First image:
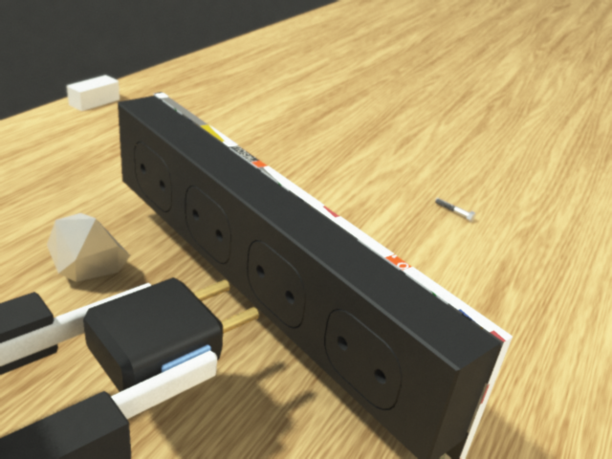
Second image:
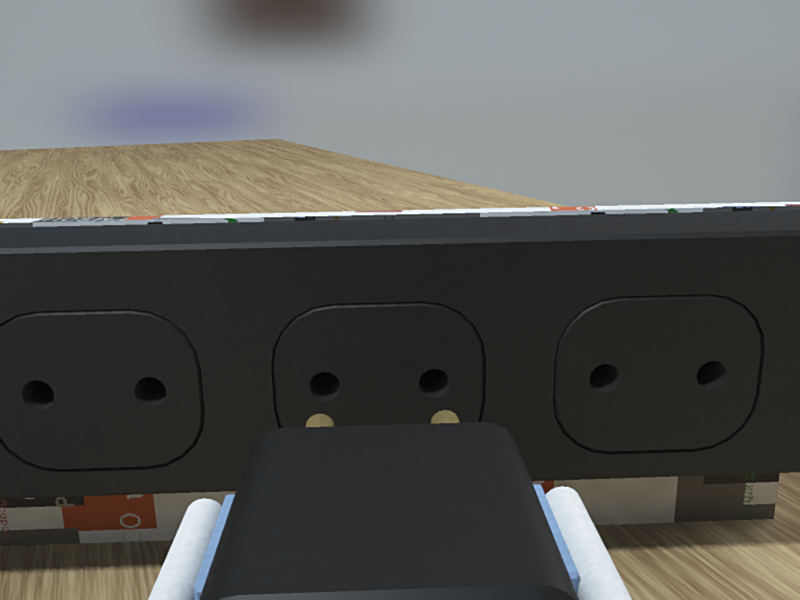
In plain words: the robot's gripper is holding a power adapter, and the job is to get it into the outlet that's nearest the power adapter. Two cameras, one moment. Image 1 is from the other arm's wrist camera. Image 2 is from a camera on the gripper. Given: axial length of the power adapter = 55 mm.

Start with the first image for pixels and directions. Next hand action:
It's lined up and straight, so slide it straight in.

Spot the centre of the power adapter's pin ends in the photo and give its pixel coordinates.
[241, 298]

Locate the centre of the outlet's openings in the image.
[274, 284]

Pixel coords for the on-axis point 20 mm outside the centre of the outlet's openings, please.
[232, 301]

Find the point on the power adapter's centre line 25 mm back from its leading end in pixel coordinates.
[183, 322]

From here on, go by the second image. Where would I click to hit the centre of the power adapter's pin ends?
[382, 423]

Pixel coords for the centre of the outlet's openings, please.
[379, 385]

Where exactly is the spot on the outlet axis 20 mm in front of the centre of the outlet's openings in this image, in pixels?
[381, 436]

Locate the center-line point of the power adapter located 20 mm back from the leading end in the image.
[384, 490]

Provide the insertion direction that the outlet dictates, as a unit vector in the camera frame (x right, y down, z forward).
[-0.04, -0.27, 0.96]

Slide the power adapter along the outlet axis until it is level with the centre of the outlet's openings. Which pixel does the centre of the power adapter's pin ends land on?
[381, 384]

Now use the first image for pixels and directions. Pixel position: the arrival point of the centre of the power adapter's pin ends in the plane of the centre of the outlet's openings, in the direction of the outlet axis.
[275, 284]

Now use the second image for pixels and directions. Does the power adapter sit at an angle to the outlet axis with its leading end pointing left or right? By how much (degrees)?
0 degrees

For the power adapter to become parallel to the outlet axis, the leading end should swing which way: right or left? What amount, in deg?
0 degrees
